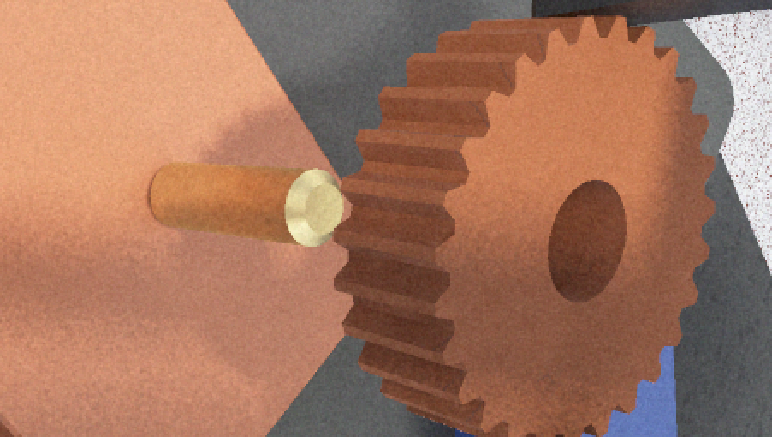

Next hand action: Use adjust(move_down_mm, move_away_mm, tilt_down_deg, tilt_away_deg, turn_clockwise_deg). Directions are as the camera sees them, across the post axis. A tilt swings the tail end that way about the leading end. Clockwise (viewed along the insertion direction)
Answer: adjust(0.0, 1.2, -3, 0, 0)
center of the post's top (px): (324, 209)
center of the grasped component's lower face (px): (481, 224)
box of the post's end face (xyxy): [305, 183, 343, 234]
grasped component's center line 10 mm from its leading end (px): (554, 236)
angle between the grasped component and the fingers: 6°
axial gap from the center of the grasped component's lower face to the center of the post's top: 28.2 mm
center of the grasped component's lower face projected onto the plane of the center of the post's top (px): (318, 208)
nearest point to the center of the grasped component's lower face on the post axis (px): (487, 224)
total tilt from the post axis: 3°
